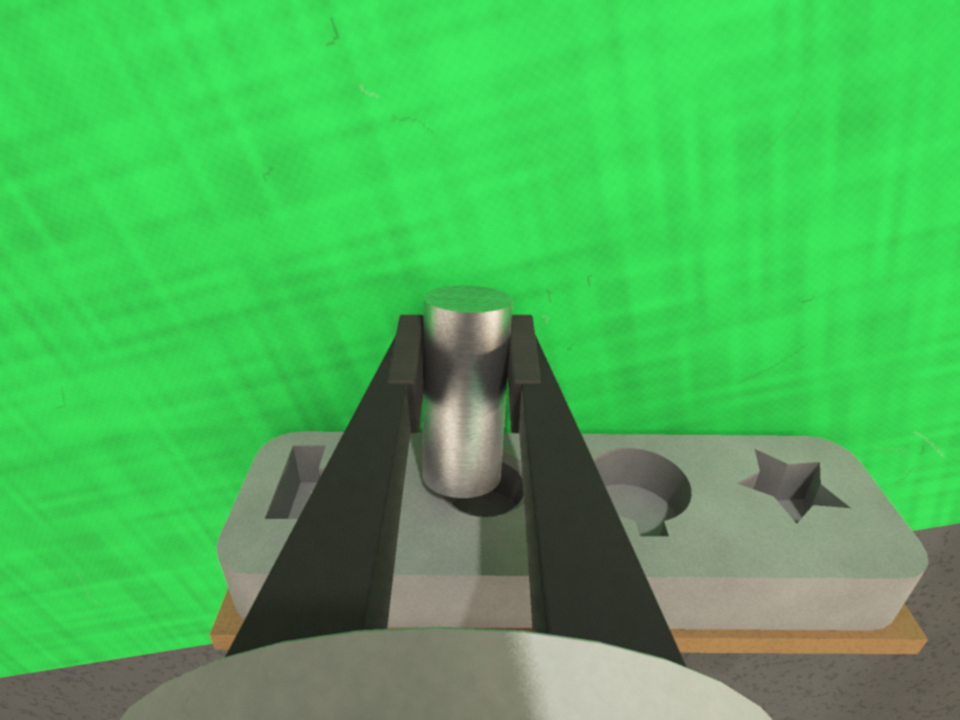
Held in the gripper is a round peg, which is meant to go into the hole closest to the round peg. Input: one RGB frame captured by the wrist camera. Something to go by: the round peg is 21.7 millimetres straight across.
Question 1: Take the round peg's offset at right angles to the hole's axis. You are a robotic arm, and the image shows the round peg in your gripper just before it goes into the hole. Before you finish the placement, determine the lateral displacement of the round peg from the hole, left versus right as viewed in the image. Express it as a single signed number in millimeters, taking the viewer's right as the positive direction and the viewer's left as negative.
-6.4 mm
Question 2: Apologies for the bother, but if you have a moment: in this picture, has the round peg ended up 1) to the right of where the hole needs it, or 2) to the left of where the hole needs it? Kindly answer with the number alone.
2
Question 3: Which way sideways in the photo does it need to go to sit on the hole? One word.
right
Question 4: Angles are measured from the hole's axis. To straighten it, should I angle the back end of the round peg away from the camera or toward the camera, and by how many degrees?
Toward the camera, 10 degrees
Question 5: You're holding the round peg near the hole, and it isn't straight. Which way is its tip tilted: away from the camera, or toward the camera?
toward
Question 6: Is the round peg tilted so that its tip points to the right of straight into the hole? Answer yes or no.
no
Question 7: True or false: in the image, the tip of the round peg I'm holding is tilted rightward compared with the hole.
False
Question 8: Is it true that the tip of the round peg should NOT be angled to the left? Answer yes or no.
yes
